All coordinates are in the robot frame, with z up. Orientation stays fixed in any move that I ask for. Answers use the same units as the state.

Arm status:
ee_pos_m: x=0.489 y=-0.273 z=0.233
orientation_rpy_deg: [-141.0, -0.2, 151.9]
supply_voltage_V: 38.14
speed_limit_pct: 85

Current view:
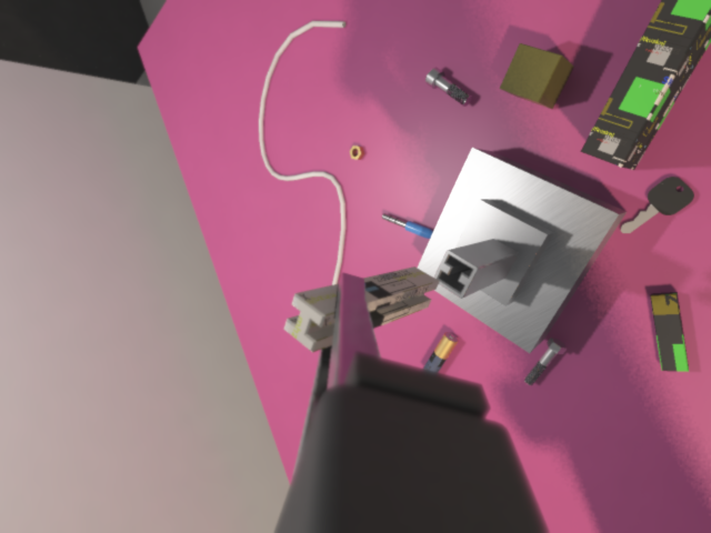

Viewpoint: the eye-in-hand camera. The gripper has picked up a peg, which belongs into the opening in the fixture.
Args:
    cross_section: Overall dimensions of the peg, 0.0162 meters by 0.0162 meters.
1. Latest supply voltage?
38.14 V
